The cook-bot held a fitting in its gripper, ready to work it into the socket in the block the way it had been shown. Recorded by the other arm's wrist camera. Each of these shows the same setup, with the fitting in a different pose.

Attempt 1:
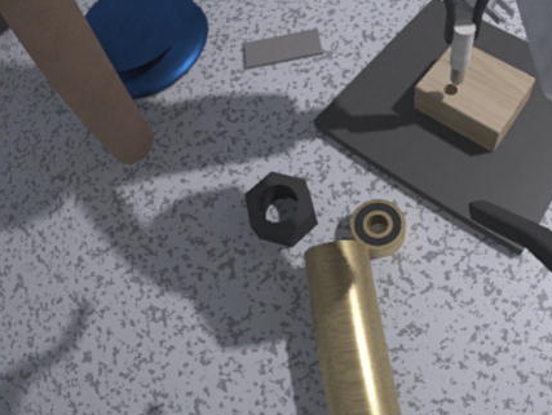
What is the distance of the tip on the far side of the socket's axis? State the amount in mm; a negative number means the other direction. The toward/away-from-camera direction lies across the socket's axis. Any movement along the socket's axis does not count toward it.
-3.1

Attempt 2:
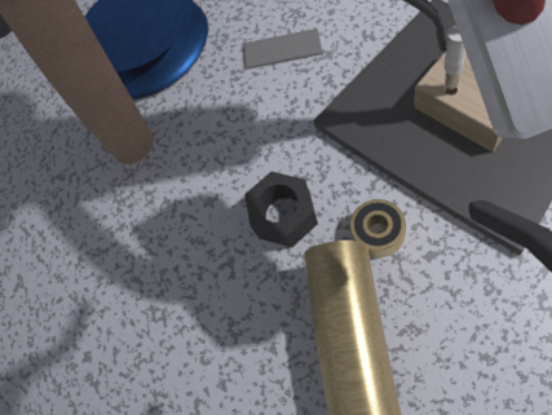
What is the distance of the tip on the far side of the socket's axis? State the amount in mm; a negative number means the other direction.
0.0

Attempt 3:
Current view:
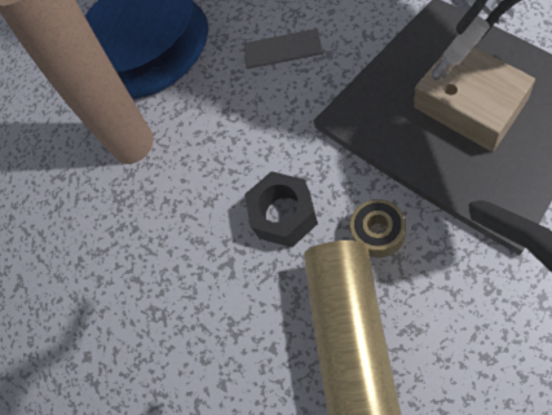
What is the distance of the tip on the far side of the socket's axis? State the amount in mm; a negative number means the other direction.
0.8

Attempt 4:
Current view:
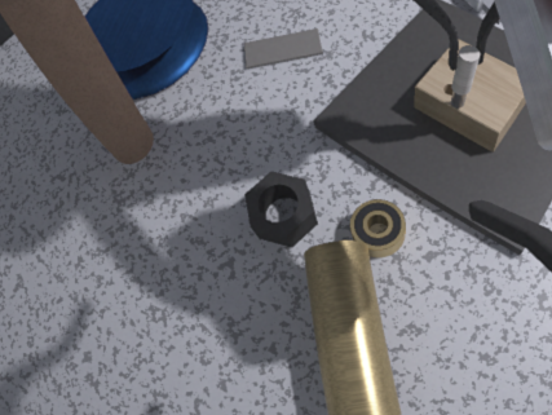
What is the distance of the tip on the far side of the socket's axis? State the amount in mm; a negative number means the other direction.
-10.1

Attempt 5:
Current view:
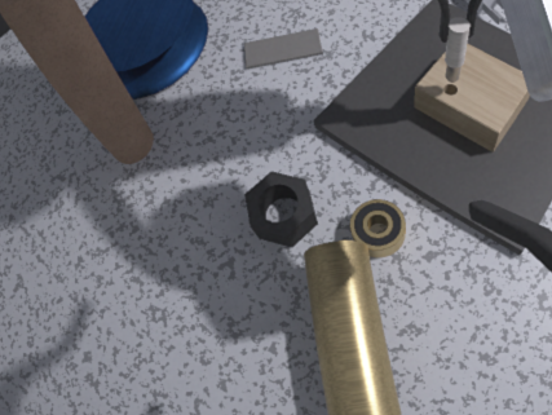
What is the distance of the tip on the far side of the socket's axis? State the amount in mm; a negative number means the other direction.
0.0
